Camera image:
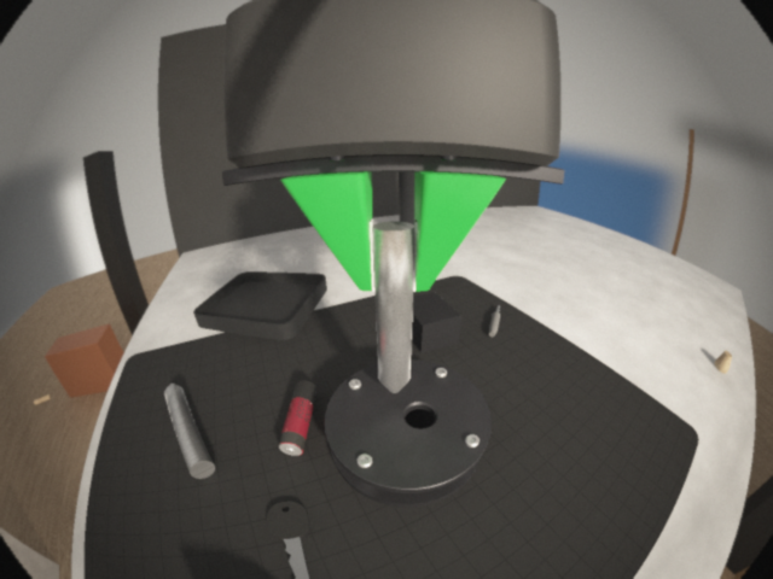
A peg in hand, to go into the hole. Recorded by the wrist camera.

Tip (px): (394, 389)
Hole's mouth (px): (420, 415)
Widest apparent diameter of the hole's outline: 31 px
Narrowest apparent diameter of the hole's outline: 24 px
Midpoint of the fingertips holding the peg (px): (393, 289)
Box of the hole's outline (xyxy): [404, 403, 435, 427]
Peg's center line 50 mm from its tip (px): (394, 307)
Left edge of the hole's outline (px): (404, 414)
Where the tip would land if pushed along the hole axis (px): (394, 400)

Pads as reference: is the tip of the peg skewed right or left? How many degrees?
0°

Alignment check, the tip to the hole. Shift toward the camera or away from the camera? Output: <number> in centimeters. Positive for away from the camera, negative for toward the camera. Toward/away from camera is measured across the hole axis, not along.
-0.96

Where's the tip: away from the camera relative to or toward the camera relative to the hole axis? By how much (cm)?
Away, 0.96 cm

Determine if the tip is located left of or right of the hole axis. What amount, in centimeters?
Left, 1.43 cm

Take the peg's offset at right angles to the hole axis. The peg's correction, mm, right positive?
14.3 mm
